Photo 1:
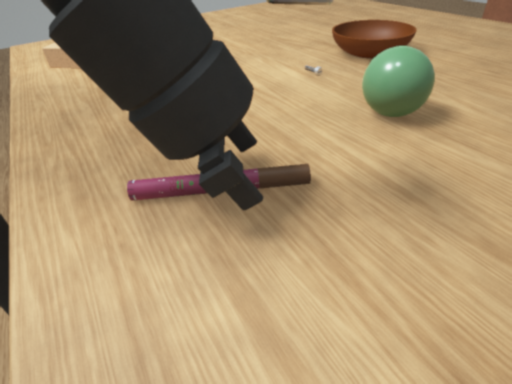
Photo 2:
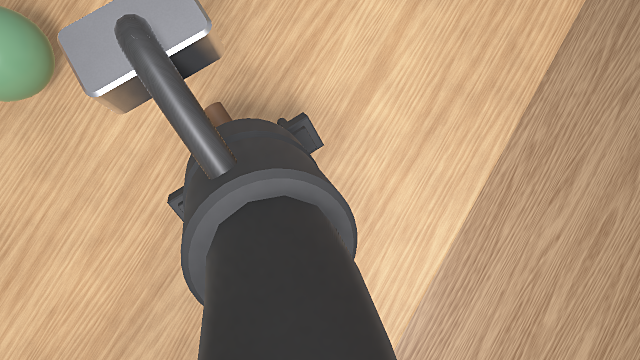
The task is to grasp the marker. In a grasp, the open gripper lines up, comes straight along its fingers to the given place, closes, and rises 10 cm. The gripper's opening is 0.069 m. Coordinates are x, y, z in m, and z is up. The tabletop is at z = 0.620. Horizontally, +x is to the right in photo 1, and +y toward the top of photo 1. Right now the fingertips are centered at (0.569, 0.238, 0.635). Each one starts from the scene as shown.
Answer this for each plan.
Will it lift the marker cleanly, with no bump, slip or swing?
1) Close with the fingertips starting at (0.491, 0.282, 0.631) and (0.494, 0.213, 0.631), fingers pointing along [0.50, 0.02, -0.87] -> Yes.
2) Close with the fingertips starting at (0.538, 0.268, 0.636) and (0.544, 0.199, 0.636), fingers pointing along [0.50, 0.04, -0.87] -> No.
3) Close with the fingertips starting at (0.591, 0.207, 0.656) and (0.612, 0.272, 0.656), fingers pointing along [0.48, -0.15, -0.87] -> No.
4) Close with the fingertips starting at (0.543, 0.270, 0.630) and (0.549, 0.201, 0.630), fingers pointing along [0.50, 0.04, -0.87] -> Yes.
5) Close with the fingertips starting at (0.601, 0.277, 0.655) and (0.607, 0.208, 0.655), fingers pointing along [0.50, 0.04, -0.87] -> No.
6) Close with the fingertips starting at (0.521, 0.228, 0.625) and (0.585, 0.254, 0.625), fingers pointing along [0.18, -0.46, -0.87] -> No.
